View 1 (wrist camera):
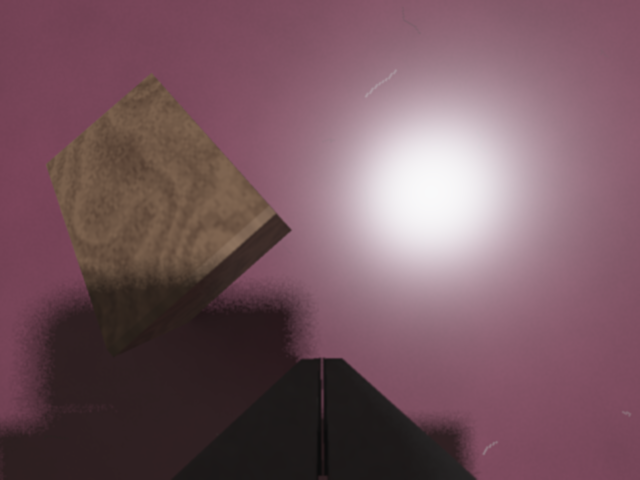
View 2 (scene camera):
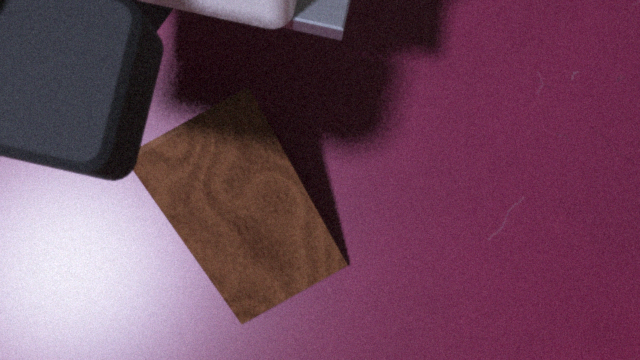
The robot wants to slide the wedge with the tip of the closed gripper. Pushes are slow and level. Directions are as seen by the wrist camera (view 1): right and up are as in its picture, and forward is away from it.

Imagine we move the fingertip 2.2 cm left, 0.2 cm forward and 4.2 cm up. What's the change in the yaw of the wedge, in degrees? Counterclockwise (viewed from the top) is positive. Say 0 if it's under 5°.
23
